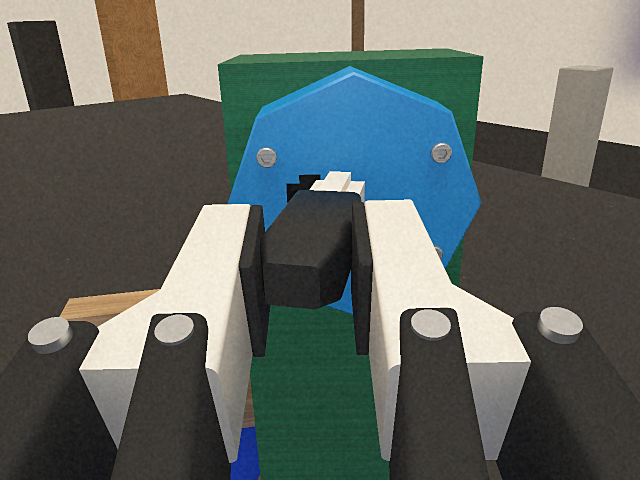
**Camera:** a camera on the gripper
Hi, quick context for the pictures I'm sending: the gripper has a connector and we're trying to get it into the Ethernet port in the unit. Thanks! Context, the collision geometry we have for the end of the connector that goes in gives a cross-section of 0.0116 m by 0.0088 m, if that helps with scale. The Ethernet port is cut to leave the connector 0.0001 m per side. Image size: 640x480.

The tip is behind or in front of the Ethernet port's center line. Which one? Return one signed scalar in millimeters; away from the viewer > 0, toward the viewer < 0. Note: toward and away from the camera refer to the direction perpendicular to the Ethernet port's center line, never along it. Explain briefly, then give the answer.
Tip at [340, 193], Ethernet port at [310, 196]
Gap along the axis ≈ 5.4 mm
Pushed straight in, it lands at [339, 186]
Its miss has a component of 8.5 px toward the viewer
Scale that way ≈ 3.78 px/mm
Offset = 8.5 / 3.78 = 2.2 mm
So: -2.2
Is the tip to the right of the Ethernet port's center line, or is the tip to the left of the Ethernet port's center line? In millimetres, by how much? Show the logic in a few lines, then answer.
Tip at [340, 193], Ethernet port at [310, 196]
Gap along the axis ≈ 5.4 mm
Pushed straight in, it lands at [339, 186]
Its miss has a component of 29.8 px to the right
Scale that way ≈ 3.97 px/mm
Offset = 29.8 / 3.97 = 7.5 mm
So: right, 7.5 mm
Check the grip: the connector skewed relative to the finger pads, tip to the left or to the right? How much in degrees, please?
right, 12 degrees
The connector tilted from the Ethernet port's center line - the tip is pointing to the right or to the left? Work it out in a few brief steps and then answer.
Tip at [340, 193]
30 mm back along its center line: [312, 246]
If it were straight, that would be at [347, 246]
The difference has a component of 34.4 px to the left
At about 5.42 px/mm, that's 34.4 / 5.42 = 6.3 mm
Its rear end leans asin(6.3 / 30) = 12° that way, so its tip points to the right
So: right
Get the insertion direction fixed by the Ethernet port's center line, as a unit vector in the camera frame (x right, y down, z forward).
[0.01, -0.41, 0.91]
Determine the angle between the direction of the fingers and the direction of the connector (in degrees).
17 degrees
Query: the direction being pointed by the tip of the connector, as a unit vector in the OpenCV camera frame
[0.22, -0.41, 0.89]
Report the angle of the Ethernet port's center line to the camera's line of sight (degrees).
19 degrees
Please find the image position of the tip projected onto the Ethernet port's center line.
[309, 203]
